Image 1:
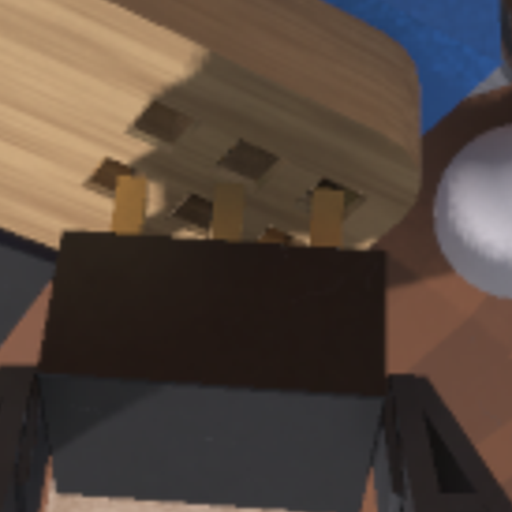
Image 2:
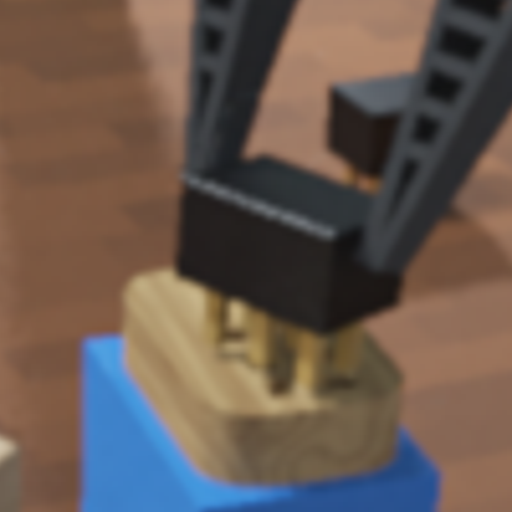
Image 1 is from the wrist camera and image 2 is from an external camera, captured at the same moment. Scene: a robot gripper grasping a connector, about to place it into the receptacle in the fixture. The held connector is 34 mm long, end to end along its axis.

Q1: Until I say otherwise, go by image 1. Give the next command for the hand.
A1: Swing the connector's back end 4 degrees further from the camera, pivoting on its leading end. Turn it 30 degrees clockwise, as seen from its back end. Move the connector 1.0 mm to the left and 4.1 mm nearer to the camera. Then slide it straight in.
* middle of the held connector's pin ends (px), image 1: [228, 226]
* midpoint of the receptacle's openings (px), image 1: [223, 192]
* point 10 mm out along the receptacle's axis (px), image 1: [218, 256]
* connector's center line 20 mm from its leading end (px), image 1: [217, 351]
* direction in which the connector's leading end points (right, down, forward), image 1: [0.08, -0.83, 0.55]
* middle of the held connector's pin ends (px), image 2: [280, 355]
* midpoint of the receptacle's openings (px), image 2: [289, 356]
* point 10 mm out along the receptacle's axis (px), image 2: [292, 311]
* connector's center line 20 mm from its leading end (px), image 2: [290, 260]
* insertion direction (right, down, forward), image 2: [-0.07, 0.84, 0.54]
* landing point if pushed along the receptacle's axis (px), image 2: [279, 364]
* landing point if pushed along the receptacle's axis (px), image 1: [230, 212]

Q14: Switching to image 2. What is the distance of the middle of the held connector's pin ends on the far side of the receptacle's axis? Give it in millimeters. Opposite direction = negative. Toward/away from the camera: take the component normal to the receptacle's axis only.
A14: -3.8

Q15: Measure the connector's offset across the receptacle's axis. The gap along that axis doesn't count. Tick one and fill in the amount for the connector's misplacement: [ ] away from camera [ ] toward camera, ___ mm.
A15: Toward camera, 3.8 mm
